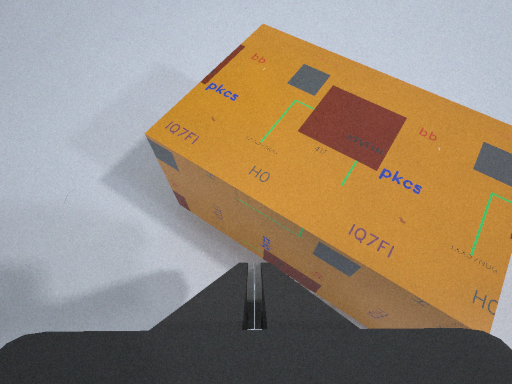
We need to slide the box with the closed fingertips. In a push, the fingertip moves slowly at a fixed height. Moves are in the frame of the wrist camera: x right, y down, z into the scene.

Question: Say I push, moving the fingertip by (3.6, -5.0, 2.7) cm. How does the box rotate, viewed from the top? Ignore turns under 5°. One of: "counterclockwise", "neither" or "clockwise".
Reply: neither

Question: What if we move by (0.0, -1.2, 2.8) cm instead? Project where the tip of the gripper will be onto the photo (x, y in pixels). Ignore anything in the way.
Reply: (254, 231)

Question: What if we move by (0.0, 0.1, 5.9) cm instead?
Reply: (254, 247)

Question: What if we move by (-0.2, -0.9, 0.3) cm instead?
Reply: (249, 247)

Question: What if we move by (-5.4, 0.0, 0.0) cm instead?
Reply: (110, 274)

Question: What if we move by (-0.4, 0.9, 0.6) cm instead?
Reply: (243, 294)
